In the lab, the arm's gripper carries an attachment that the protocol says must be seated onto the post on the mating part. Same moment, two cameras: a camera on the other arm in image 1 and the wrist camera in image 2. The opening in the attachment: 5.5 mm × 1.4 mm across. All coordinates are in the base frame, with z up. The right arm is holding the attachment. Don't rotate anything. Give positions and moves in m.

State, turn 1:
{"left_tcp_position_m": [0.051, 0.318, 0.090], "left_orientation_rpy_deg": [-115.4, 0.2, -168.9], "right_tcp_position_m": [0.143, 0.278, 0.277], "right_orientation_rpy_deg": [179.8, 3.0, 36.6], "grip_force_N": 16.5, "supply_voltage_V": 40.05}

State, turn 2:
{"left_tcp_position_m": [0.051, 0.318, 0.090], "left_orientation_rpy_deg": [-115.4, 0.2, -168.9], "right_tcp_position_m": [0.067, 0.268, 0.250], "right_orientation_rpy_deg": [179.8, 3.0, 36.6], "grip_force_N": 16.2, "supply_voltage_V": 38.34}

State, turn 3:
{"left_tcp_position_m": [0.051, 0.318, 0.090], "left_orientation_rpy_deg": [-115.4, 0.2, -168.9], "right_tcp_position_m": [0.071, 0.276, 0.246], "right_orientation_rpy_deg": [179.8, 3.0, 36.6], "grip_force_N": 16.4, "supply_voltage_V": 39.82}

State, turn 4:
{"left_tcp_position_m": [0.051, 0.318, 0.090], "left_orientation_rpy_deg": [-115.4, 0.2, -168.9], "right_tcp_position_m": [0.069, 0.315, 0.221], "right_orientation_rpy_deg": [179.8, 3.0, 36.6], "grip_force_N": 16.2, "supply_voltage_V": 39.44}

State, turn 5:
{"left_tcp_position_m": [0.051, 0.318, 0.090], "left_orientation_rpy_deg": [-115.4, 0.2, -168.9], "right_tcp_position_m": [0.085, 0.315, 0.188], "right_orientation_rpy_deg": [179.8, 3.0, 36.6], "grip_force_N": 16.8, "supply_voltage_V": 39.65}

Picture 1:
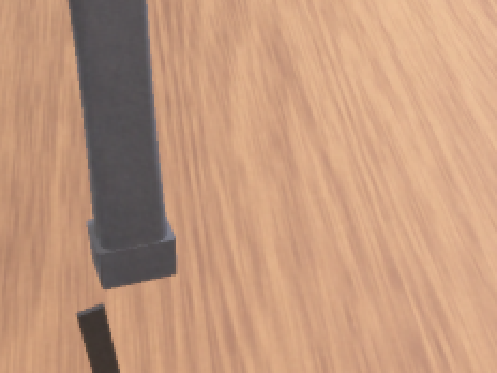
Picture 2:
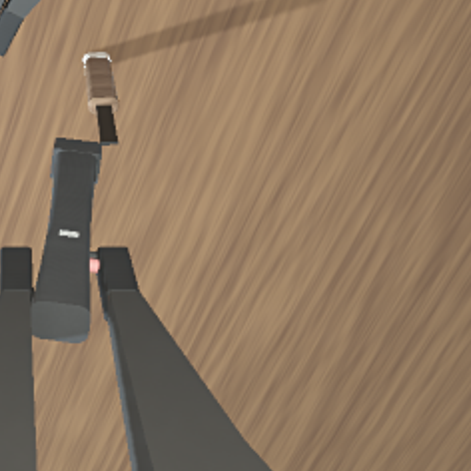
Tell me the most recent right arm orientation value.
[179.8, 3.0, 36.6]

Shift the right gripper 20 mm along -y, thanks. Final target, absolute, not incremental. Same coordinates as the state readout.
[0.085, 0.295, 0.188]
